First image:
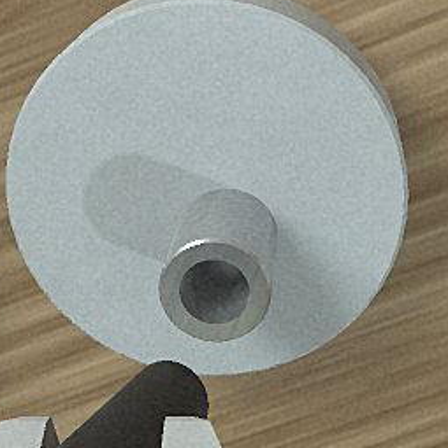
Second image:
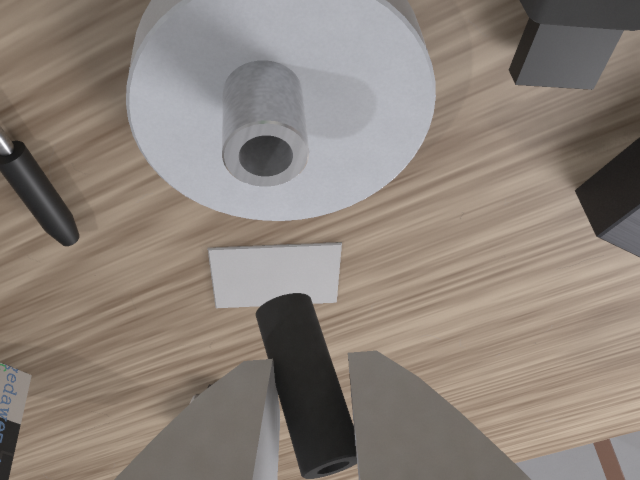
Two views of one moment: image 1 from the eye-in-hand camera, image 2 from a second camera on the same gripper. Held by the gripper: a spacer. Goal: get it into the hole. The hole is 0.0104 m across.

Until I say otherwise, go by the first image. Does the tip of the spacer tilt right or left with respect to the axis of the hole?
right
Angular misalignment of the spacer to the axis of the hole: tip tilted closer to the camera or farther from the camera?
farther
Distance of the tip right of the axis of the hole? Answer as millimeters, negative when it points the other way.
-2.2
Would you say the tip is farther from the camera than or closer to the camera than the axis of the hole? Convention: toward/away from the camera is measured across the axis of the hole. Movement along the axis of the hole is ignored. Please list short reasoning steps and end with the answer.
The first image: tip at [169, 401], hole at [214, 292]
The second image: tip at [283, 307], hole at [265, 156]
Let g be the gap along the axis, d the offset away from the first image's camera, and s the offset to the right in the first image
s ≈ -2.2 mm
In the first image it looks 12.9 mm out along the axis: 0.48 g + 0.88 d + 0.01 s = 12.9
In the second image it looks 24.7 mm out along the axis: 0.66 g - 0.74 d - 0.11 s = 24.7
Solving: g = 33.2 mm, d = -3.4 mm
Answer: closer
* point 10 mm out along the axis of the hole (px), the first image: [206, 326]
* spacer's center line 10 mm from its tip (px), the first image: [135, 438]
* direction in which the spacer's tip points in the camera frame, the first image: [0.24, -0.02, 0.97]
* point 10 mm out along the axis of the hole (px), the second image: [267, 193]
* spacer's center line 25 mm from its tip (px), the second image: [329, 457]
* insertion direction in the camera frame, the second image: [-0.08, -0.75, 0.66]
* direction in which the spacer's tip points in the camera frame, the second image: [-0.29, -0.83, 0.48]
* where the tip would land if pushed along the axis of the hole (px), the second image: [275, 169]
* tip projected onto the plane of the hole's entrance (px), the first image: [205, 268]
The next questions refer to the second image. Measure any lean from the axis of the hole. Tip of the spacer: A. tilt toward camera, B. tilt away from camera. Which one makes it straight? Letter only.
B
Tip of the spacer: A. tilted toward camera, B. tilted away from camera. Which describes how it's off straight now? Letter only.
A
